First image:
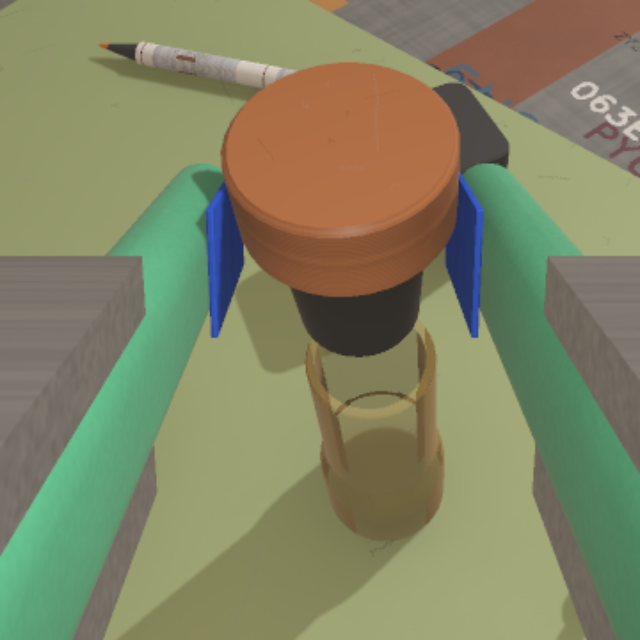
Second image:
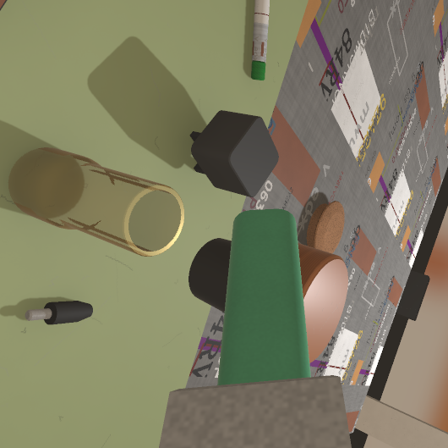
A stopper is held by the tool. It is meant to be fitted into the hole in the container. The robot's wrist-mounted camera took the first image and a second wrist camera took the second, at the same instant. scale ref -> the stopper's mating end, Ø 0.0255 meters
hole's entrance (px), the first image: (370, 357)
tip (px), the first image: (359, 304)
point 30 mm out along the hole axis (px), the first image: (361, 286)
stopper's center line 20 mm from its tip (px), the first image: (351, 240)
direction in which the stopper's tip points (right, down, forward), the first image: [0.08, 0.63, 0.77]
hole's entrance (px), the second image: (156, 221)
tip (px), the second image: (212, 268)
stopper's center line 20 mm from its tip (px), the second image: (258, 286)
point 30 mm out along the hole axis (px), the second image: (210, 240)
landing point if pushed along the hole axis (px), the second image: (132, 238)
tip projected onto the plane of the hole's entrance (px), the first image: (372, 405)
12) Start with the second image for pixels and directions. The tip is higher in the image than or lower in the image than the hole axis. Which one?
lower
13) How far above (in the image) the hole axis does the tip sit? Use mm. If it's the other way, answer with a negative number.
-9.6
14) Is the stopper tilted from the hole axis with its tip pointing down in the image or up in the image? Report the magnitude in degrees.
0°
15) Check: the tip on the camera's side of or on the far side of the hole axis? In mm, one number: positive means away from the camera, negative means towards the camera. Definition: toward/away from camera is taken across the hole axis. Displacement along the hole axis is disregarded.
-7.7
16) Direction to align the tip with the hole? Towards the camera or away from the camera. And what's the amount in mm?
away, 7.7 mm
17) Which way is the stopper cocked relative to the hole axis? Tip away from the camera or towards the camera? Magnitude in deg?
0°
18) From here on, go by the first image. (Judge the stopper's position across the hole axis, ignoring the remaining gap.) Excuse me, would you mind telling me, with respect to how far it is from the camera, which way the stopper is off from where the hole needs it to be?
Too near the camera
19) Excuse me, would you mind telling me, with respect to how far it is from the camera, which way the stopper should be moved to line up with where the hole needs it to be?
Farther from the camera
